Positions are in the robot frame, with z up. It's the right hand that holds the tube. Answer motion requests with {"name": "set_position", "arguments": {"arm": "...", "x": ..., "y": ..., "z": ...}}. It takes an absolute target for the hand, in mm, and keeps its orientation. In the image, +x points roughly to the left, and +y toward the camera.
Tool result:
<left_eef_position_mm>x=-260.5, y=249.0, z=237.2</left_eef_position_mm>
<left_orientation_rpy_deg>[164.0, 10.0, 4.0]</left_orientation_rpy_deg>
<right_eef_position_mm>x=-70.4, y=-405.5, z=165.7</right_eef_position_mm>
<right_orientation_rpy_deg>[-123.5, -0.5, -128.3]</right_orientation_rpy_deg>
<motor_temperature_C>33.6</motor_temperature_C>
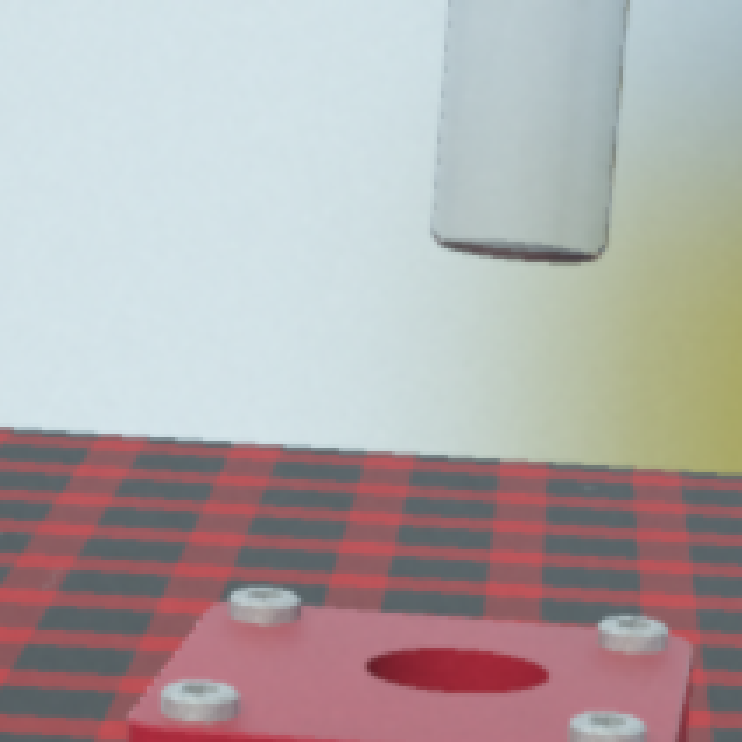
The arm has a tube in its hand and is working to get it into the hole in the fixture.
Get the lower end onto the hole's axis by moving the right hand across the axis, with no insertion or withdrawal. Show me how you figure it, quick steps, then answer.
Now at x=-70.4, y=-405.5, z=165.7
Move by x=3.1, y=2.7, z=0.0
x: -70.4 + 3.1 = -67.3
y: -405.5 + 2.7 = -402.8
z: 165.7 + 0.0 = 165.7
Final answer: {"name": "set_position", "arguments": {"arm": "right", "x": -67.3, "y": -402.8, "z": 165.7}}
